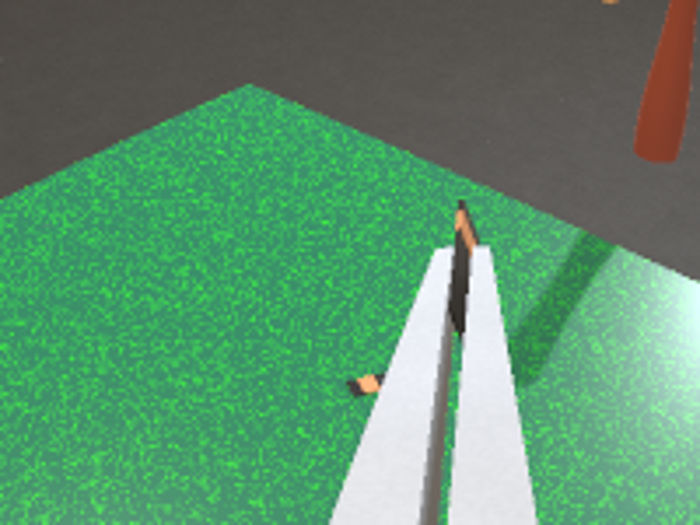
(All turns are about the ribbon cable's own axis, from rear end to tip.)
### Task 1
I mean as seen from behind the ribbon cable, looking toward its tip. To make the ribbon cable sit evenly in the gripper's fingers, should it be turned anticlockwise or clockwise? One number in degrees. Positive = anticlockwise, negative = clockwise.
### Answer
-17.9
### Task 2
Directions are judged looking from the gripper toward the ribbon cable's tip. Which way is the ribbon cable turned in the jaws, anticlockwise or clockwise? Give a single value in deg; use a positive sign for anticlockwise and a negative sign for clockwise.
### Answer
+17.9
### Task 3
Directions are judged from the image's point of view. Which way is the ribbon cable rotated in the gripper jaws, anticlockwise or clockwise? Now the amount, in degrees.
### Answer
17.9° anticlockwise
